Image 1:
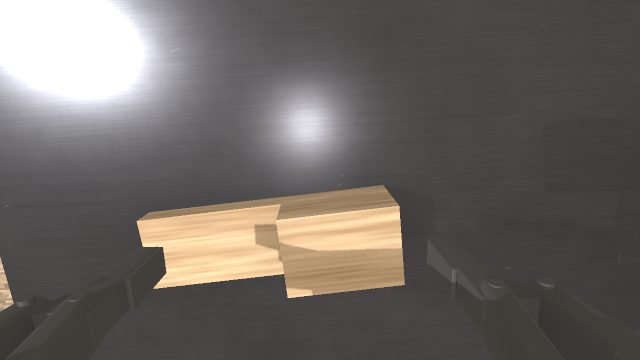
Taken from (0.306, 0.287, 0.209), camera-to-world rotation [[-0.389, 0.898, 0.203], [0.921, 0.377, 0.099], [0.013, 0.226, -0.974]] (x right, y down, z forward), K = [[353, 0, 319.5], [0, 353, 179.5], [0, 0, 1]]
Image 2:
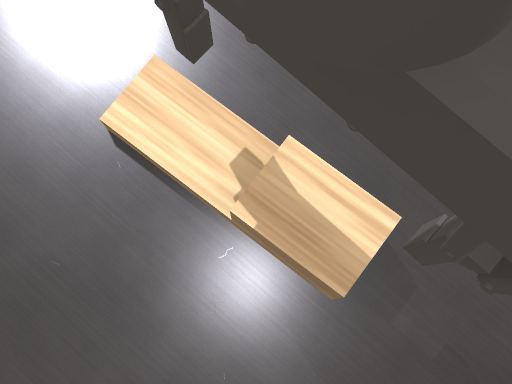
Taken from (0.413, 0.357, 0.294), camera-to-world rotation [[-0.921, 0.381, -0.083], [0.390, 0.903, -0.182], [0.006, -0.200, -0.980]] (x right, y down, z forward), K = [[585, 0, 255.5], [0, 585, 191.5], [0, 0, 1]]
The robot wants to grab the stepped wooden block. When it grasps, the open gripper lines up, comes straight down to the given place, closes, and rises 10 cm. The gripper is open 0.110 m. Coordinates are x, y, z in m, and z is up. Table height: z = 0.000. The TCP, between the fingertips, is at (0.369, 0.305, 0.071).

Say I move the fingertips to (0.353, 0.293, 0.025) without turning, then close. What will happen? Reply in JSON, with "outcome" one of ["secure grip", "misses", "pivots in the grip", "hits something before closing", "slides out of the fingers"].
{"outcome": "misses"}

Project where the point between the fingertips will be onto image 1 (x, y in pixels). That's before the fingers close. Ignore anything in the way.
(292, 185)
